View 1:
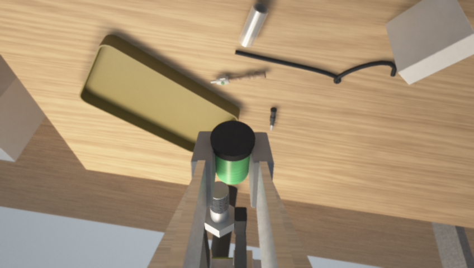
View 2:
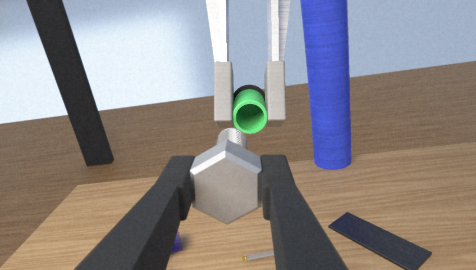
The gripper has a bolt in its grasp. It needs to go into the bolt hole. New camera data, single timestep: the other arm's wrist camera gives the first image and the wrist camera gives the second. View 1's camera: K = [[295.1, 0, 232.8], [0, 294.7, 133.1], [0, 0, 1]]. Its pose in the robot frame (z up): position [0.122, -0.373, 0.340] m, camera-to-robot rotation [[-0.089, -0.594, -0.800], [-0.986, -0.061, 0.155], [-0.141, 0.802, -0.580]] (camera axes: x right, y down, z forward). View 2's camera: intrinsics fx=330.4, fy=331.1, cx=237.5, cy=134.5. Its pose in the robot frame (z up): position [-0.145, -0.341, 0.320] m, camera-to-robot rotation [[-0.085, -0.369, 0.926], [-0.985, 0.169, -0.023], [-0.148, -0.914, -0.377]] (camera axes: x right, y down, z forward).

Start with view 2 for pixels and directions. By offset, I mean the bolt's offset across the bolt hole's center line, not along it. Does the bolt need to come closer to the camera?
Yes.
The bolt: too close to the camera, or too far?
Too far
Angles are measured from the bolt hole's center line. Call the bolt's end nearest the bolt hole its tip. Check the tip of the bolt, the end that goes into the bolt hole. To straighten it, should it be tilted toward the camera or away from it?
Toward the camera
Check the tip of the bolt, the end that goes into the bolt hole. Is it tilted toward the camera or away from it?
Away from it
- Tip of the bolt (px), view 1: [218, 189]
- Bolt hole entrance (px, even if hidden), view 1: [232, 170]
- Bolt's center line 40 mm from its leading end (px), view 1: [220, 221]
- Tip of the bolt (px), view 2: [231, 142]
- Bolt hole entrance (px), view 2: [250, 117]
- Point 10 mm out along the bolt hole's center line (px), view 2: [250, 124]
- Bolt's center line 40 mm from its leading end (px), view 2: [226, 187]
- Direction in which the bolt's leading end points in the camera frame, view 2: [0.02, -0.29, 0.96]
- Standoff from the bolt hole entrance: 25 mm
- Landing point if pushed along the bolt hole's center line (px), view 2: [233, 122]
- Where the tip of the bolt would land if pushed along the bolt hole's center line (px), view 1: [217, 166]
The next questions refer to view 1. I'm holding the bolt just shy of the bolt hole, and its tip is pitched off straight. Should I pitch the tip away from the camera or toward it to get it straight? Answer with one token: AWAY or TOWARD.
TOWARD
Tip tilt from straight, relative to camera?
3.8° away from the camera.
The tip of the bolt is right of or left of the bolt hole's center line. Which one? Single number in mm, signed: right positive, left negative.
-7
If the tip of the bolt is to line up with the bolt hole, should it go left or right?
Right
